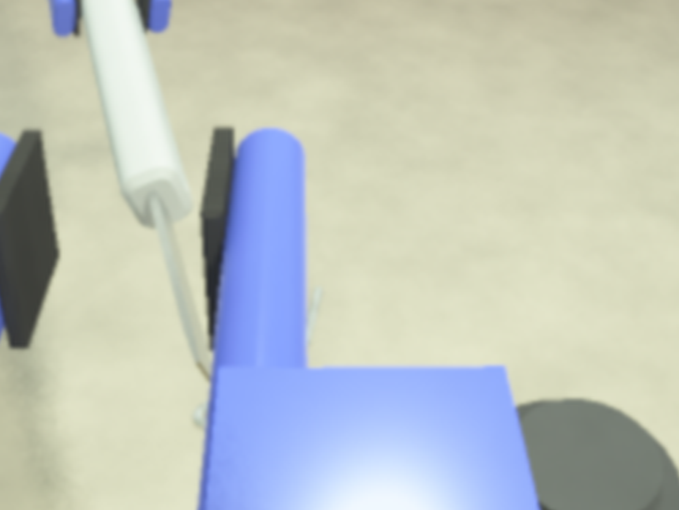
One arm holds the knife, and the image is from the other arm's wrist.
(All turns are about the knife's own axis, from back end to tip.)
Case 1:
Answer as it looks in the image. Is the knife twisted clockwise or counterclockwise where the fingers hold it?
Counterclockwise
